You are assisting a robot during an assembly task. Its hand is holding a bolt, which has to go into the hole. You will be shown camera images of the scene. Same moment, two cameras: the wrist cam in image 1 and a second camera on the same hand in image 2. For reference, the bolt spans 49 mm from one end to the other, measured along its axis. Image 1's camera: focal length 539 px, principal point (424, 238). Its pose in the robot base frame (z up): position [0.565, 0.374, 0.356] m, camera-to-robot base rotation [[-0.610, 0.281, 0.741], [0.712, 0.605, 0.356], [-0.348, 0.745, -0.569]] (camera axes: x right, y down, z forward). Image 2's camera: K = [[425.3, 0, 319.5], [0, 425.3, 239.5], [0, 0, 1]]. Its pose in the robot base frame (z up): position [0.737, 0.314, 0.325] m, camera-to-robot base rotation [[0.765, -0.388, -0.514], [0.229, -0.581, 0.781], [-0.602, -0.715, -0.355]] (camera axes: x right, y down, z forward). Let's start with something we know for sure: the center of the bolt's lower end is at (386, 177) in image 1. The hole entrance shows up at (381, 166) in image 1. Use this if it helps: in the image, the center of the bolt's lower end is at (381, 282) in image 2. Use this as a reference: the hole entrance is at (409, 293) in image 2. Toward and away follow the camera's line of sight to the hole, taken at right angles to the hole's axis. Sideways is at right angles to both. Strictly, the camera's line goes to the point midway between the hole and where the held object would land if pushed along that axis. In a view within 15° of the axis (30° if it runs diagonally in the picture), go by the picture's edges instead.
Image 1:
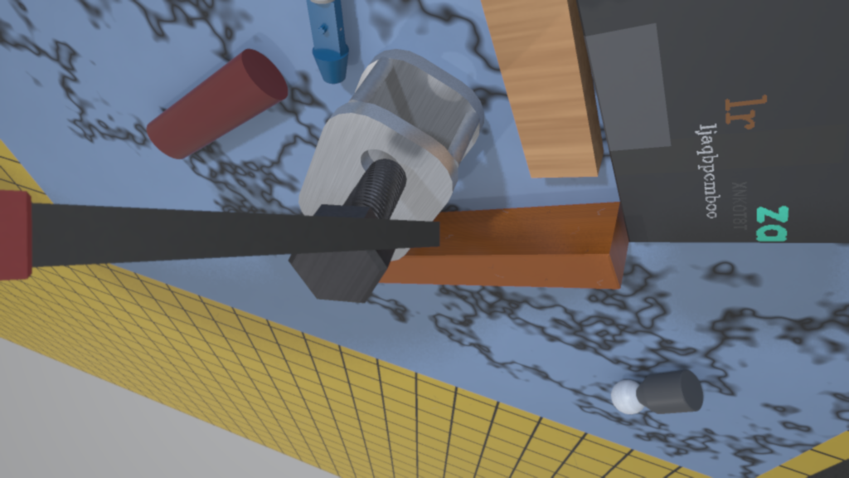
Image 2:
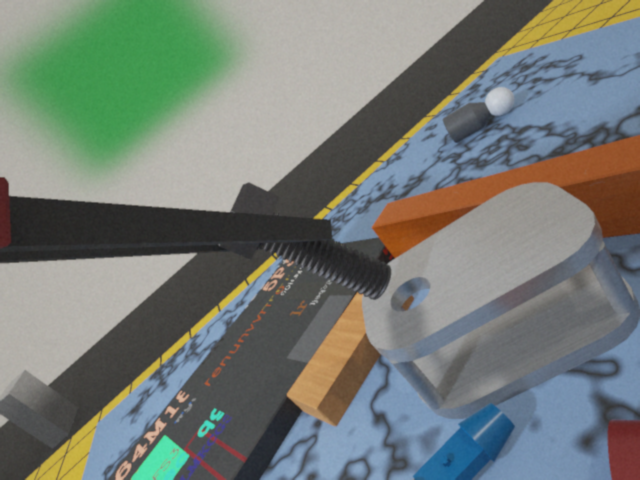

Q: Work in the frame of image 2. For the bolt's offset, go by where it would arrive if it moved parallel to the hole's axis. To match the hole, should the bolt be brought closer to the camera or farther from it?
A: Closer
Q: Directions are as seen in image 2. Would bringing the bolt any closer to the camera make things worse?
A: No
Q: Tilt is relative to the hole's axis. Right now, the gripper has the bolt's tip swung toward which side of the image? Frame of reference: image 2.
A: Right
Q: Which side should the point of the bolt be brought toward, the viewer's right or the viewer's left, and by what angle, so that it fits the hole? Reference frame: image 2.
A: The viewer's left, 25°
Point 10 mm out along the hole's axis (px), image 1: (367, 190)
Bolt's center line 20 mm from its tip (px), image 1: (369, 207)
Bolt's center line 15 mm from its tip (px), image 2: (337, 262)
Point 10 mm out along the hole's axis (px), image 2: (391, 270)
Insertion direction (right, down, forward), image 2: [0.60, 0.72, 0.36]
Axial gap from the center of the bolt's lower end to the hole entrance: 6.6 mm
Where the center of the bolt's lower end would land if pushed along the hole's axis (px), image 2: (393, 297)
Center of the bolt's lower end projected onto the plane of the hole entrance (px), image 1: (395, 162)
